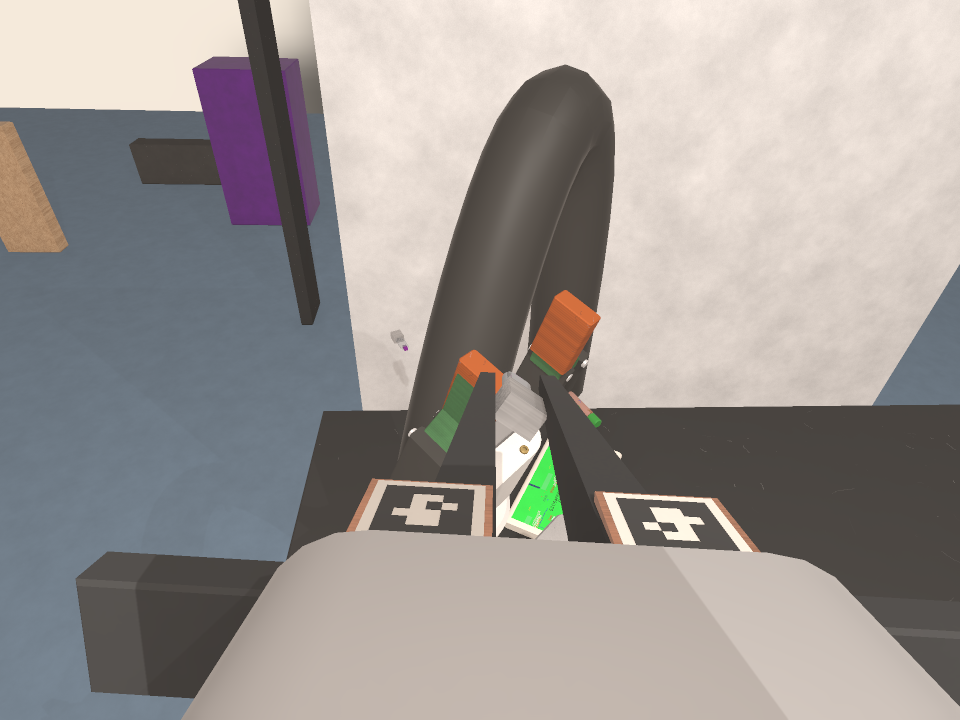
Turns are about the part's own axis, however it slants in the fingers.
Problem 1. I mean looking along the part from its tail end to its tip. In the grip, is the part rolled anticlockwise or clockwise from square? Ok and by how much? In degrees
Clockwise, 32°
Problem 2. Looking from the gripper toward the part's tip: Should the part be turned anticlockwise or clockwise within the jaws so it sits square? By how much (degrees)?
Anticlockwise, 32°
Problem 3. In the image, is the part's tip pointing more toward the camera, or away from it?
Away
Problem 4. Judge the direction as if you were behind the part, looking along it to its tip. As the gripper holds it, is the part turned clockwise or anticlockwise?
Clockwise
